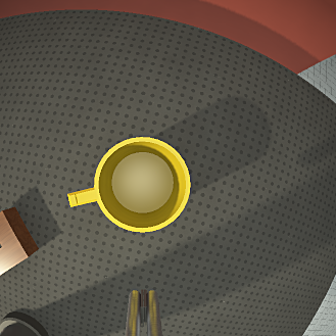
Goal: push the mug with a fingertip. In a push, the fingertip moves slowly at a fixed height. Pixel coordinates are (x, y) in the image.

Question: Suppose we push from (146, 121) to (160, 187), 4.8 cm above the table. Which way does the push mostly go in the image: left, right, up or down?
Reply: down

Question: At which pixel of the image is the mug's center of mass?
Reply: (136, 184)

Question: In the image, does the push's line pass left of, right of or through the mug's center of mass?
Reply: Right of it

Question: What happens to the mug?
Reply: It slides, and turns clockwise by about 30° (seen from above).
